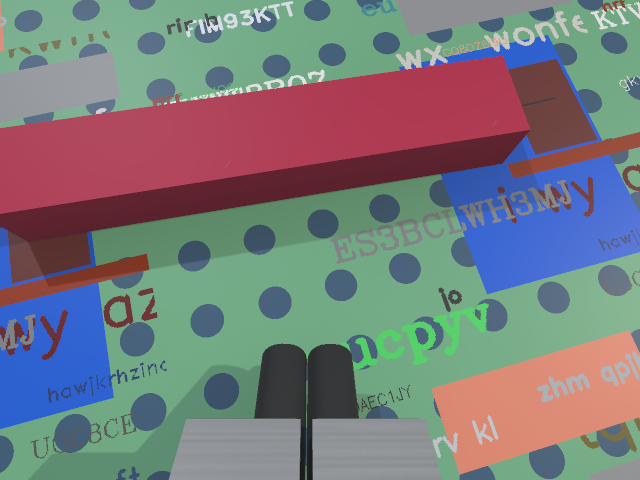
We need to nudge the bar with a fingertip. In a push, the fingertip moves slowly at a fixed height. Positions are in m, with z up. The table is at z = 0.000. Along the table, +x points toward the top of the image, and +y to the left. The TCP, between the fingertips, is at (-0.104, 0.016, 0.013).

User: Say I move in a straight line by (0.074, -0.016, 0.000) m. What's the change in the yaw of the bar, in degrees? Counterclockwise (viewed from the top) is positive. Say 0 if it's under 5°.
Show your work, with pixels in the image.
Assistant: The push goes from (307, 358) to (364, 98).
In the image, it goes mostly up.
The center of mass is at (265, 148). Projected to the push's height, it's at (264, 143).
The push's line passes right of the center of mass.
Pushing up, right of the center of mass, turns it counterclockwise.
Answer: 20

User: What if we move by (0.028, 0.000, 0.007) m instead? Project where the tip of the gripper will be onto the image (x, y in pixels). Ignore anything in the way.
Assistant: (308, 241)
